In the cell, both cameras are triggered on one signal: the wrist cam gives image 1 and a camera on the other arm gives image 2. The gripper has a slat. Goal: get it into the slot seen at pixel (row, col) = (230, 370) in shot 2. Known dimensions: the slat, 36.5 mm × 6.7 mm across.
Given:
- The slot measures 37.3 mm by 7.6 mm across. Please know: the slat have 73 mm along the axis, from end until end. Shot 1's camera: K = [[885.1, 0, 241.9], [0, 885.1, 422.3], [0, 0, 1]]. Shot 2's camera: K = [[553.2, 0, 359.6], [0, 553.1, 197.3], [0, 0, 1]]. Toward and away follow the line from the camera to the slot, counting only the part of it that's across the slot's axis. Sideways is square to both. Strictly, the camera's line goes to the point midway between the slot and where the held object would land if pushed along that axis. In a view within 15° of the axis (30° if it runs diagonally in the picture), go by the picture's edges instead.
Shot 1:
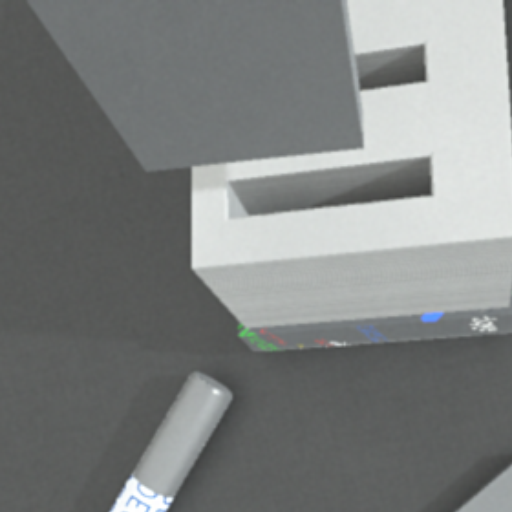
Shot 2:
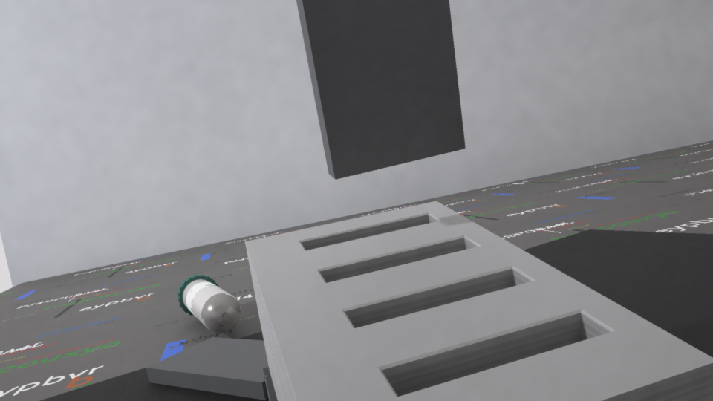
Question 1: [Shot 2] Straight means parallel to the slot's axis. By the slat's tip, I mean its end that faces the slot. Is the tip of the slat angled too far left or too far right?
Too far right
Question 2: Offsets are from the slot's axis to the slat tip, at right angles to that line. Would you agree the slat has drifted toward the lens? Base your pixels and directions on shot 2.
No
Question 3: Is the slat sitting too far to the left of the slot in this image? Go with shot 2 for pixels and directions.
No
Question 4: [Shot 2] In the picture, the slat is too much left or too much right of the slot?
Too much right
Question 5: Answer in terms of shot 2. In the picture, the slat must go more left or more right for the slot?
More left
